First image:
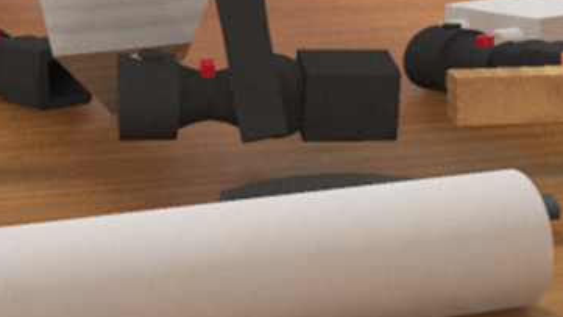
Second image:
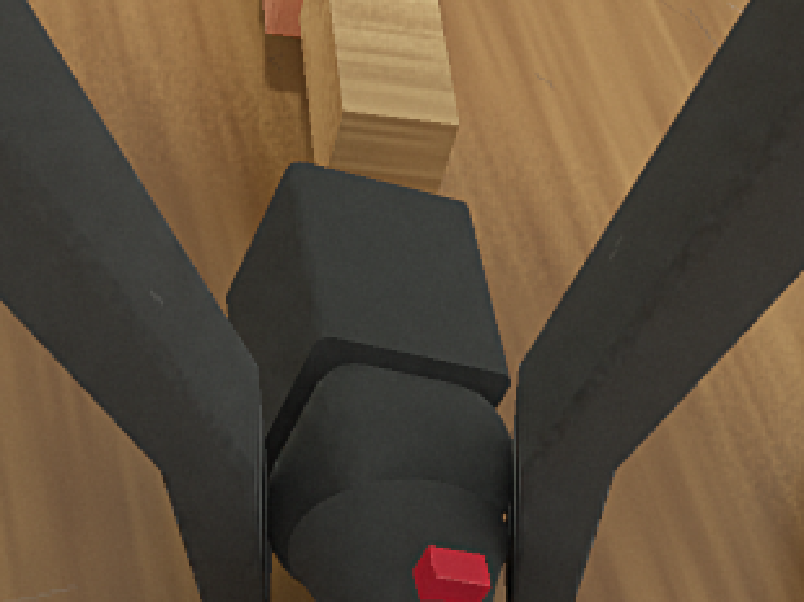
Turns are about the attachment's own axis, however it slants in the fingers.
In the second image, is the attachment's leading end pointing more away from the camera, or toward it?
away

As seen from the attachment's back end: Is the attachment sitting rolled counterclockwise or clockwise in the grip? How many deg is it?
23° clockwise
